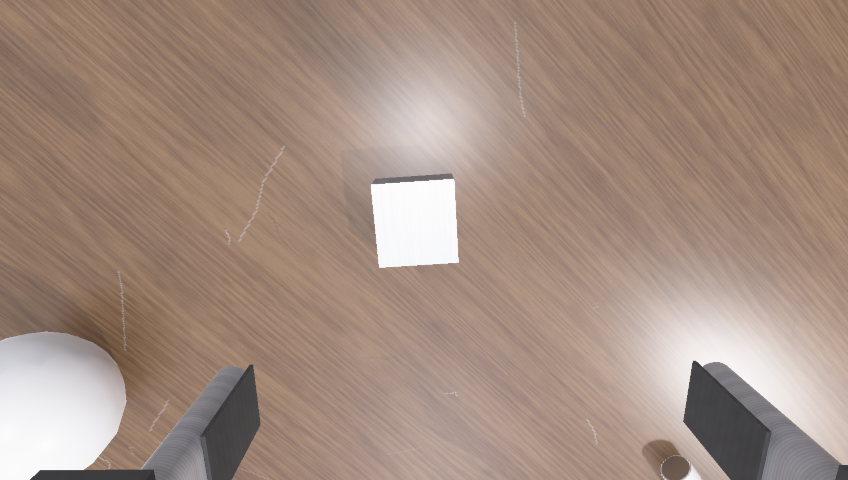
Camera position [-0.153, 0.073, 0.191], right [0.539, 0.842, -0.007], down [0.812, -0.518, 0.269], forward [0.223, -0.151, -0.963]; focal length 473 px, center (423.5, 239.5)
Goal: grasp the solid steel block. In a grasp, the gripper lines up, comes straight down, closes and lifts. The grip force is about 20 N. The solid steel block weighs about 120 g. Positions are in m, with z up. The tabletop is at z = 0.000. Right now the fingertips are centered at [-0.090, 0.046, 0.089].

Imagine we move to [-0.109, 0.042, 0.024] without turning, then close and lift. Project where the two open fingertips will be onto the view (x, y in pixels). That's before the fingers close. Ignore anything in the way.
[277, 259] and [562, 255]

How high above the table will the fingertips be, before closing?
0.024 m

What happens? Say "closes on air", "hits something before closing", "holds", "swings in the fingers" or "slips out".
closes on air
